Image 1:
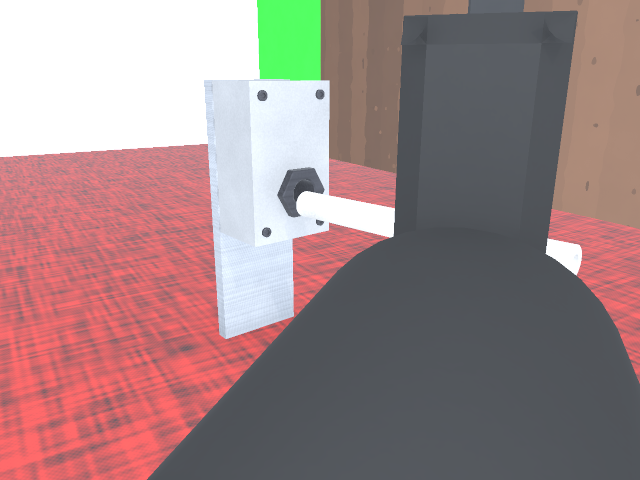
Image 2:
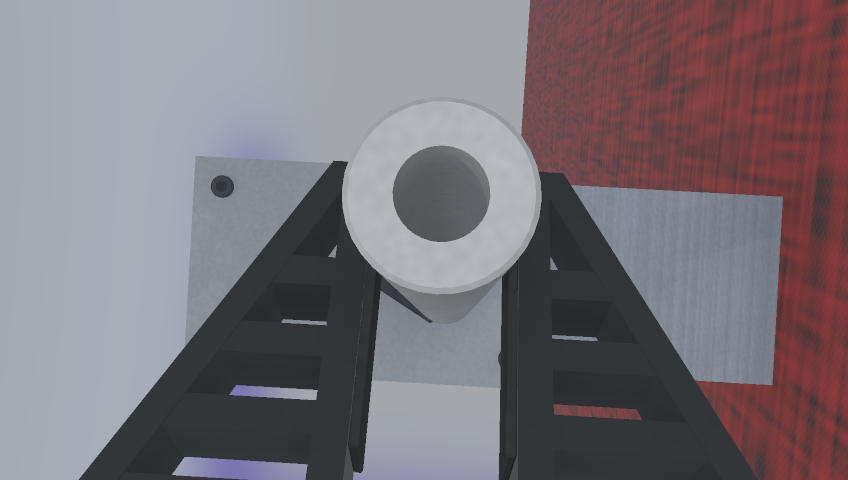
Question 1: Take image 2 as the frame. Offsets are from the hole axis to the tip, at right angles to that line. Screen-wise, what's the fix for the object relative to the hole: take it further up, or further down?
Take it further up on the screen.

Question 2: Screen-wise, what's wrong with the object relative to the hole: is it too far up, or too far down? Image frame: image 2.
It's too far down on the screen.

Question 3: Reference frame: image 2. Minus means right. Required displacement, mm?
2 mm

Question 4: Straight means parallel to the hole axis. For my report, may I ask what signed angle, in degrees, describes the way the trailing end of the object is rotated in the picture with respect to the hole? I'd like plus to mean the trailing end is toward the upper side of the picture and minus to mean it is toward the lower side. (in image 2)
+6°

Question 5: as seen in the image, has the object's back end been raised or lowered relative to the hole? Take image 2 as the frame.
it's been raised.
